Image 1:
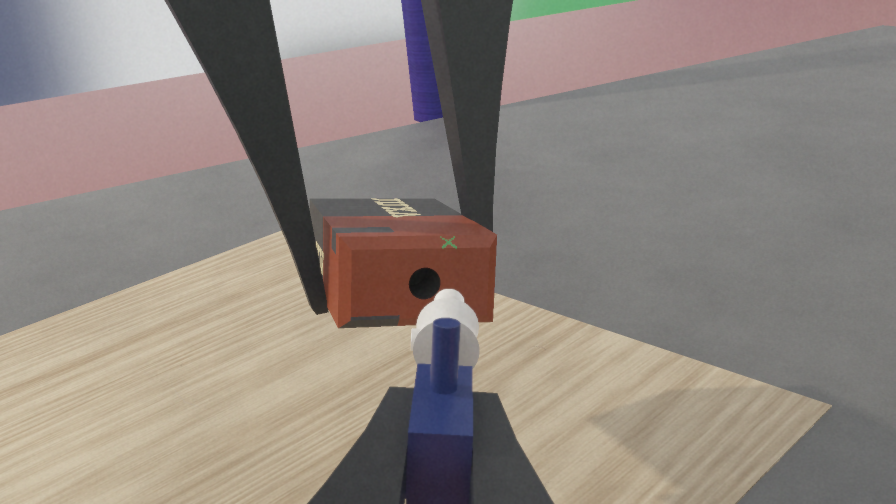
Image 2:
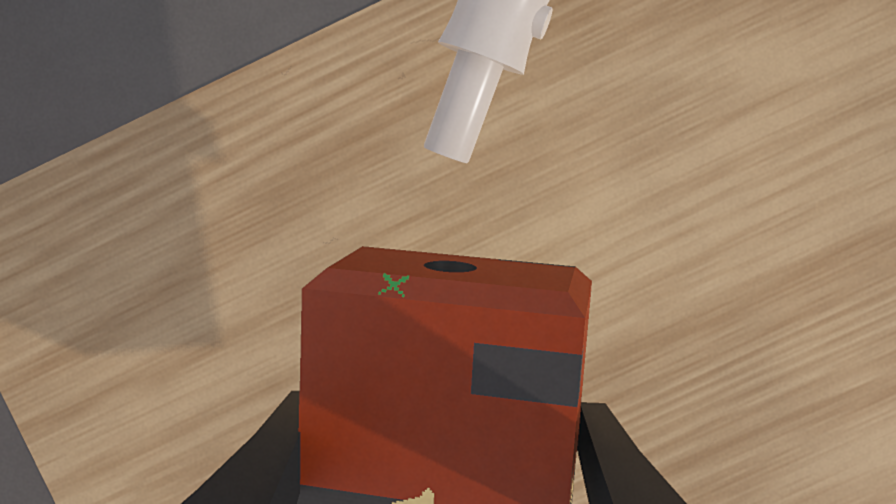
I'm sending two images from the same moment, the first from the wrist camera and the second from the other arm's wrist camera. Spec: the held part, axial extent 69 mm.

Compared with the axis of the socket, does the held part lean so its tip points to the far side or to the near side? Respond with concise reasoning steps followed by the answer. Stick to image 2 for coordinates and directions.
If it were straight, the held part would be seen about 85° from end-on
It's seen about 88° from end-on
Its rear end leans 88 - 85 = 3° to the far side, so its tip points to the near side
So: Near side
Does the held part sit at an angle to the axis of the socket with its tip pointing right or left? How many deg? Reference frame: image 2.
Left, 17 deg
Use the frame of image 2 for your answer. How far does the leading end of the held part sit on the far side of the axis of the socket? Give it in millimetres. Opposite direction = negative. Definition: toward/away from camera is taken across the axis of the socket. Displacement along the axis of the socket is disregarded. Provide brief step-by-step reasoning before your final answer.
Image 2: tip at [445, 155], socket at [450, 266]
Image 1: tip at [449, 302], socket at [424, 283]
Let g be the gap along the axis, d the offset away from image 2's camera, and s the offset to the right in image 2
s ≈ -1.4 mm
In image 2 it looks 14.5 mm out along the axis: 0.98 g + 0.22 d = 14.5
In image 1 it looks 6.3 mm out along the axis: 0.33 g + 0.78 d - 0.53 s = 6.3
Solving: g = 14.6 mm, d = 1.0 mm
So: +1.0
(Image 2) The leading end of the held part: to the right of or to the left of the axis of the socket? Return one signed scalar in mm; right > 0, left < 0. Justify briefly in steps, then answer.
Tip at [445, 155], socket at [450, 266]
Gap along the axis ≈ 14.7 mm
Pushed straight in, it lands at [439, 264]
Its miss has a component of 10.7 px left
Scale that way ≈ 7.47 px/mm
Offset = 10.7 / 7.47 = 1.4 mm
So: -1.4
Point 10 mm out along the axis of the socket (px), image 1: [436, 294]
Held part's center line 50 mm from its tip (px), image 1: [441, 420]
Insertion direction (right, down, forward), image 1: [-0.26, -0.20, 0.94]
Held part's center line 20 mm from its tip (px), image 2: [499, 7]
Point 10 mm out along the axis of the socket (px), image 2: [454, 192]
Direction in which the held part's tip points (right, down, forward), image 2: [-0.34, 0.93, 0.15]
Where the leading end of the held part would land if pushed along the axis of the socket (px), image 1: [431, 285]
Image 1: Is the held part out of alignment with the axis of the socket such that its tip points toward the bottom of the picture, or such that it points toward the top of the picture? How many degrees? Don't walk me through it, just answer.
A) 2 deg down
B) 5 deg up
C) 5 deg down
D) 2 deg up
B
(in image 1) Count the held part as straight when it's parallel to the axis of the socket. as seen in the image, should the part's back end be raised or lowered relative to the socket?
it should be raised.
